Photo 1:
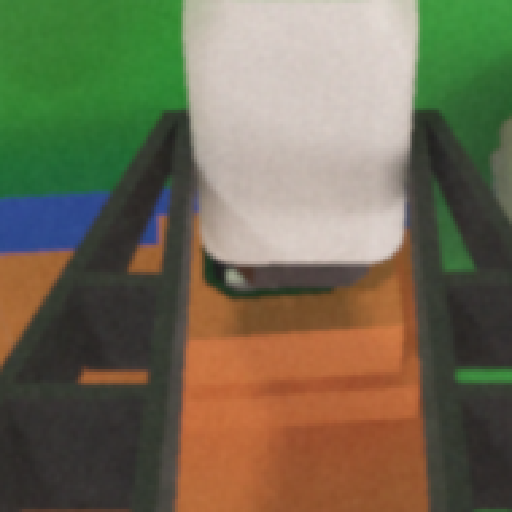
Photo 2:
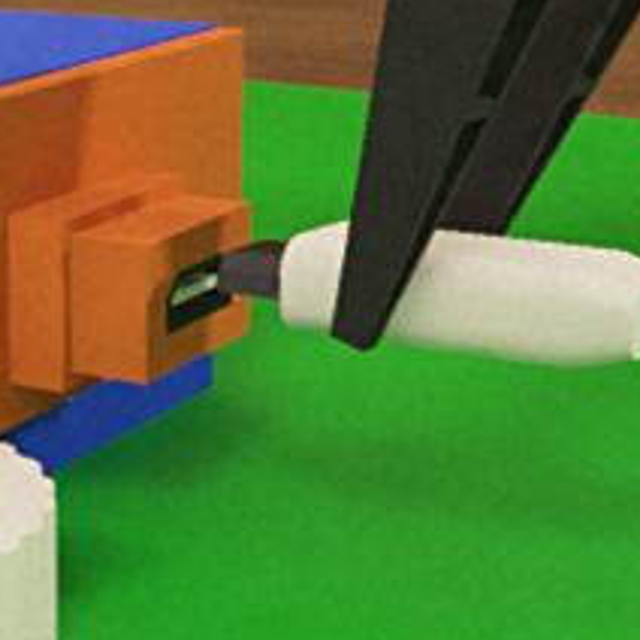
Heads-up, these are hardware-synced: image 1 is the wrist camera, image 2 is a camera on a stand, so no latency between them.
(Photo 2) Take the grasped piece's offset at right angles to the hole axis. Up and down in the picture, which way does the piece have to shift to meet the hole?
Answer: Down

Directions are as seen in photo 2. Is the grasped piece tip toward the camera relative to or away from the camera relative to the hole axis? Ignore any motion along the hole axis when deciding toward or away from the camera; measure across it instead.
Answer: Toward

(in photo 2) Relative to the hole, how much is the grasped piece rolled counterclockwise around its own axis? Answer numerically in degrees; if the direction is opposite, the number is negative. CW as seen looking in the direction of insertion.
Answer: -4

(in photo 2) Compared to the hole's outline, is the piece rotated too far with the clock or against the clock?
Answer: with
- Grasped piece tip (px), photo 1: [302, 270]
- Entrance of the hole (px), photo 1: [278, 269]
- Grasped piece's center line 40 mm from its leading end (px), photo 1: [300, 23]
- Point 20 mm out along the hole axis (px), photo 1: [275, 162]
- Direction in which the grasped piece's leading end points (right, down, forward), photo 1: [0.00, 0.59, 0.81]
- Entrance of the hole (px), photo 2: [200, 290]
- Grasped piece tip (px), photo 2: [244, 263]
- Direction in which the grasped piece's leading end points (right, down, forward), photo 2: [-0.82, -0.14, 0.56]
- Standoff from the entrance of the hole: 6.9 mm
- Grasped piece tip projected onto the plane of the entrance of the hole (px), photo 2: [191, 256]
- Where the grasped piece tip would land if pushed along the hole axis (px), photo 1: [302, 304]

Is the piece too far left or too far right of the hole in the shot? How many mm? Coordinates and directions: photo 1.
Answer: Right, 2.6 mm

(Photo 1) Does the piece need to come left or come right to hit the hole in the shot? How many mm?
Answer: Left, 2.6 mm
